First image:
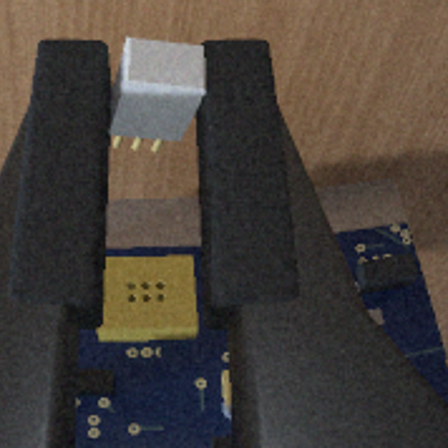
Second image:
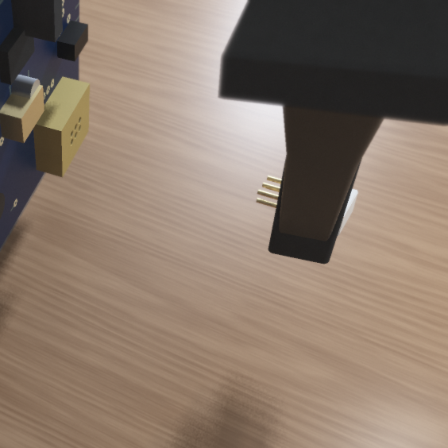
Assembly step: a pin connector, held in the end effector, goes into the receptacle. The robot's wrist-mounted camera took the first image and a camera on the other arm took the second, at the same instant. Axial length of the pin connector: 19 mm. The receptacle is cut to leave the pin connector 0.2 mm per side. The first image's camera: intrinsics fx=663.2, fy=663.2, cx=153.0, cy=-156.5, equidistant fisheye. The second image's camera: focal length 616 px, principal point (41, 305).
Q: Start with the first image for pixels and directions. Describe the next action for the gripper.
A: Swing the pin connector's back end 11° left and 10° farther from the camera, pivoting on its tip. Shift the pin connector 0.0027 m closer to the camera. Then guide it straight in.
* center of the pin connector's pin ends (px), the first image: (136, 138)
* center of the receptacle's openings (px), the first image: (146, 291)
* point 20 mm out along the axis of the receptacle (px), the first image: (144, 244)
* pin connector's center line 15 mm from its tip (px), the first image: (159, 81)
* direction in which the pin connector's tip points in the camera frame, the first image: [-0.19, 0.77, 0.61]
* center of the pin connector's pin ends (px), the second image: (262, 189)
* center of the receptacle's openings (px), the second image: (75, 131)
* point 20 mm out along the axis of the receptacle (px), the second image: (155, 152)
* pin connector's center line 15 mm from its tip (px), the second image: (329, 208)
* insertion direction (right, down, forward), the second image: [-0.91, -0.32, 0.25]
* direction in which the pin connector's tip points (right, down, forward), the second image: [-0.80, -0.37, 0.48]
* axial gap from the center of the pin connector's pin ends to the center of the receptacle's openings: 0.0456 m
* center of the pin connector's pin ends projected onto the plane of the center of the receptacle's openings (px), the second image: (76, 138)
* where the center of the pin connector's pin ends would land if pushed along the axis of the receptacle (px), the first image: (143, 278)
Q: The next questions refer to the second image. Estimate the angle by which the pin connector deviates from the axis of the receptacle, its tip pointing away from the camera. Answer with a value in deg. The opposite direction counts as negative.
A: 15
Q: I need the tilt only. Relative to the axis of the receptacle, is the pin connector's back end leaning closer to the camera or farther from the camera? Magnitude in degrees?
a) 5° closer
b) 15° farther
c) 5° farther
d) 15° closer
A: d
